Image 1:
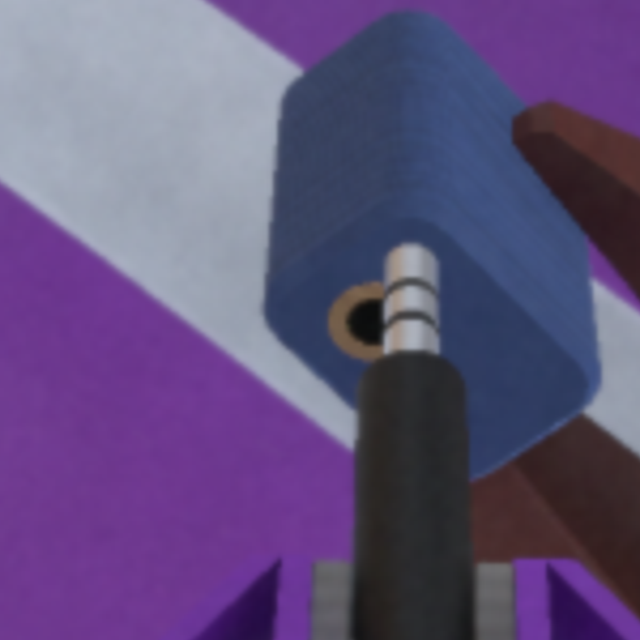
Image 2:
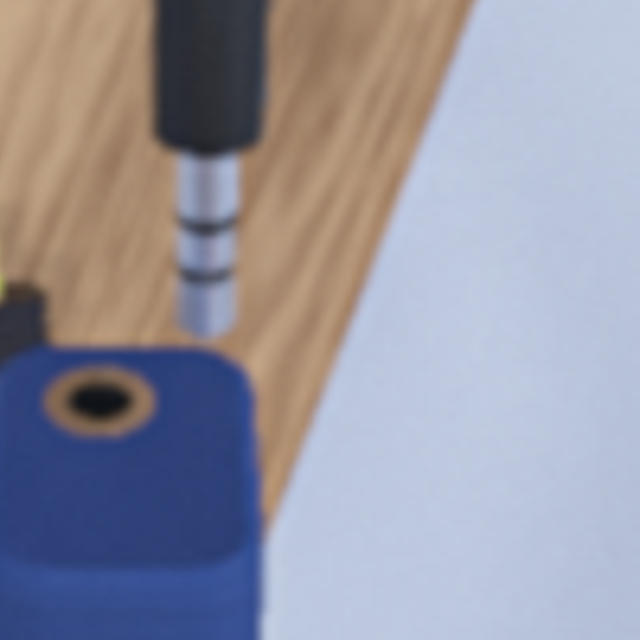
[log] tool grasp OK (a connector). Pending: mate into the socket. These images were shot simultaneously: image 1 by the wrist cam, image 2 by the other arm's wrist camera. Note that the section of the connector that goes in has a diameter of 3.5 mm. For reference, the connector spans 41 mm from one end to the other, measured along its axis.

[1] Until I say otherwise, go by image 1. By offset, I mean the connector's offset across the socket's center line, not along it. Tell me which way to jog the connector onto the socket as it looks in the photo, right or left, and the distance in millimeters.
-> Left, 2.3 millimeters

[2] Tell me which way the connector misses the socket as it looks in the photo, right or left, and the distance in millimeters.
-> Right, 2.3 millimeters

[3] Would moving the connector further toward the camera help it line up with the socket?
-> No

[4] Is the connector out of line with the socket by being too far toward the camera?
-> Yes

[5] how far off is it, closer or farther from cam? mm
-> closer, 6.9 mm
